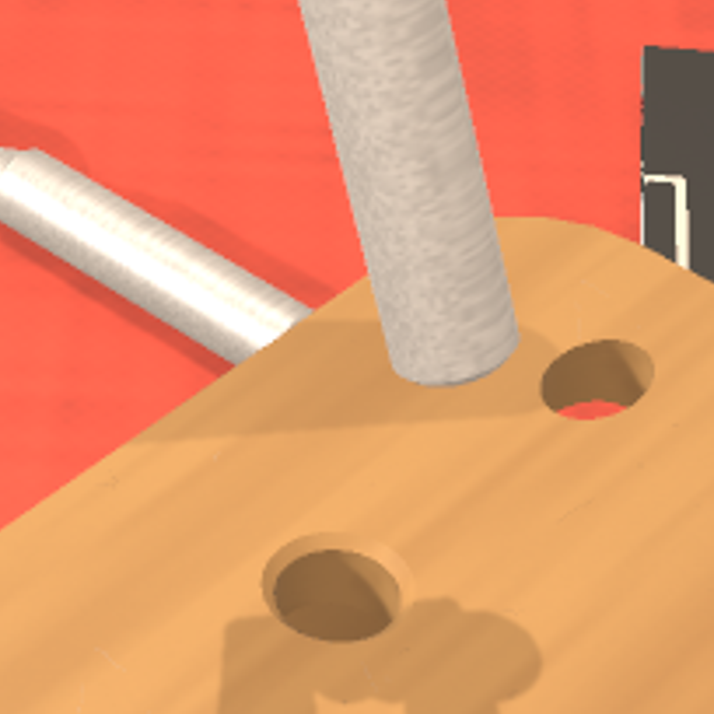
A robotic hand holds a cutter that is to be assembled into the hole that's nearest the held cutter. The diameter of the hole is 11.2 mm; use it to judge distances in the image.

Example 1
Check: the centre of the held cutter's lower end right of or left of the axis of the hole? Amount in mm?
8 mm right
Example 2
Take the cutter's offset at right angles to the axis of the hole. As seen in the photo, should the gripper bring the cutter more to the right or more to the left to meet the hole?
It should bring it more to the left.
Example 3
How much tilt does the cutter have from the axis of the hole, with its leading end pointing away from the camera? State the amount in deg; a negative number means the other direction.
-10.6
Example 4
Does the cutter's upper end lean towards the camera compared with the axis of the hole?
No
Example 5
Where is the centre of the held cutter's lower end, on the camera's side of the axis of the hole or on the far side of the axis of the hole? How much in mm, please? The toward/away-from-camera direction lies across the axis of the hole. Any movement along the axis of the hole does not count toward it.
1 mm to the camera's side
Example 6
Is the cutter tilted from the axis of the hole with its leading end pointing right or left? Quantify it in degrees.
18.3° right
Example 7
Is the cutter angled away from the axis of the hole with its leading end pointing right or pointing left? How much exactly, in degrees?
18.3° right
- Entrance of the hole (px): (338, 585)
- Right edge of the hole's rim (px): (402, 593)
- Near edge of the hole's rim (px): (332, 632)
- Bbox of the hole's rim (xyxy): [274, 541, 402, 632]
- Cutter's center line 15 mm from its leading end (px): (416, 188)
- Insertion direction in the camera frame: [-0.02, 0.70, 0.71]
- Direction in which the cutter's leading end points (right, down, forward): [0.26, 0.81, 0.52]
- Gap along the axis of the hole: 27 mm
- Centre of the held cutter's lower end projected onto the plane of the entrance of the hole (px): (425, 600)
